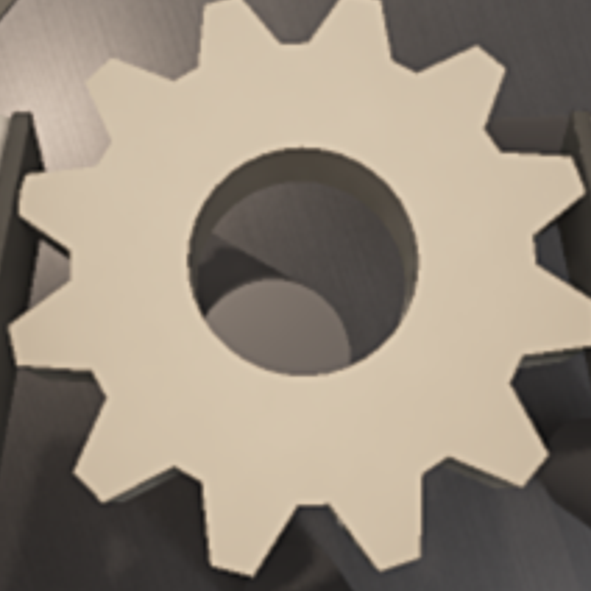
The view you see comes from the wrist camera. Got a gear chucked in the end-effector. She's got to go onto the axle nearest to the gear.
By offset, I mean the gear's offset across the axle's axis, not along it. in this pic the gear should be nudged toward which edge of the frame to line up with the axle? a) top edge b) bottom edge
b
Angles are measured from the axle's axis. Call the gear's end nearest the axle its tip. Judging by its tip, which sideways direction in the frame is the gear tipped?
Right
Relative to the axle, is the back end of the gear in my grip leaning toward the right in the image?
No
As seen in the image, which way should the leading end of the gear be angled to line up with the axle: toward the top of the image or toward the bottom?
top
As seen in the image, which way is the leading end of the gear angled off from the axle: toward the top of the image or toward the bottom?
bottom
